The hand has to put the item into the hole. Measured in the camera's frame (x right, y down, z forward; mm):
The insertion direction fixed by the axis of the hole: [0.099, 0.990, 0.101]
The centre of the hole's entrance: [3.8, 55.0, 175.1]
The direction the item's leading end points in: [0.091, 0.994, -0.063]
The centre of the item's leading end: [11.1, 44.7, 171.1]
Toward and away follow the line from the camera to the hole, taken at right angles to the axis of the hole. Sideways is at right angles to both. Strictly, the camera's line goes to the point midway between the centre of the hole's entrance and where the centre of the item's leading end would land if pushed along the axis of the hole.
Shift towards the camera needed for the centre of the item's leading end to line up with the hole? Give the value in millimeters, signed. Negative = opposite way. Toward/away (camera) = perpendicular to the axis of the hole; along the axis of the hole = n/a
-3
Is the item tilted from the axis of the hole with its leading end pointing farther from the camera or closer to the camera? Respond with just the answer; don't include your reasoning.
closer
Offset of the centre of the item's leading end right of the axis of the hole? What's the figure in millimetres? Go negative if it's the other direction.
8
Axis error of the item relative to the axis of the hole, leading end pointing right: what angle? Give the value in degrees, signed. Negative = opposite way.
0
